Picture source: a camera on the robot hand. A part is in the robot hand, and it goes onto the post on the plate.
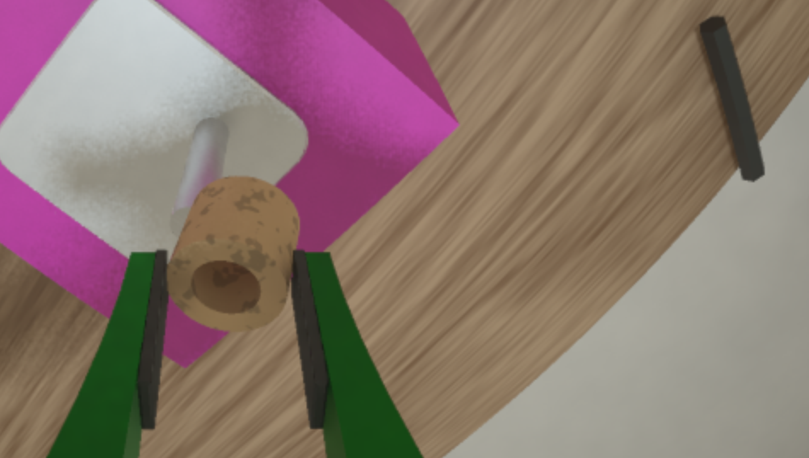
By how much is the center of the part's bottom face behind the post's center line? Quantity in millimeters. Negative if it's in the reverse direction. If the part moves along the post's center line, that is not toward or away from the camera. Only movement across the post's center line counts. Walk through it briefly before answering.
Leading end at [245, 221], post at [191, 225]
Gap along the axis ≈ 5.8 mm
Pushed straight on, it lands at [246, 206]
Its miss has a component of 27.4 px toward the viewer
Scale that way ≈ 3.87 px/mm
Offset = 27.4 / 3.87 = 7.1 mm
Answer: -7.1

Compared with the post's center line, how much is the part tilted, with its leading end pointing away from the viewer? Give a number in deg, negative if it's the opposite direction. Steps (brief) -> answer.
If it were straight, the part would be seen about 33° from end-on
It's seen about 38° from end-on
Its tail end leans 38 - 33 = 5° away from the viewer, so its leading end points toward the viewer
Answer: -5

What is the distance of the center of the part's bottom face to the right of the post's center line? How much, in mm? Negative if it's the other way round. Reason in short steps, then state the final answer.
Leading end at [245, 221], post at [191, 225]
Gap along the axis ≈ 5.8 mm
Pushed straight on, it lands at [246, 206]
Its miss has a component of 51.5 px to the right
Scale that way ≈ 4.64 px/mm
Offset = 51.5 / 4.64 = 11.1 mm
Answer: 11.1

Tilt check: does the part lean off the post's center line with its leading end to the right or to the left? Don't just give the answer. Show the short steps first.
Leading end at [245, 221]
20 mm back along its center line: [226, 284]
If it were straight, that would be at [238, 279]
The difference has a component of 11.0 px to the left
At about 5.45 px/mm, that's 11.0 / 5.45 = 2.0 mm
Its tail end leans asin(2.0 / 20) = 6° that way, so its leading end points to the right
Answer: Right

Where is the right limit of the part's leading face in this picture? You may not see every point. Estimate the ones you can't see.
[298, 233]

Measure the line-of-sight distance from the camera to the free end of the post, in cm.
15.9 cm
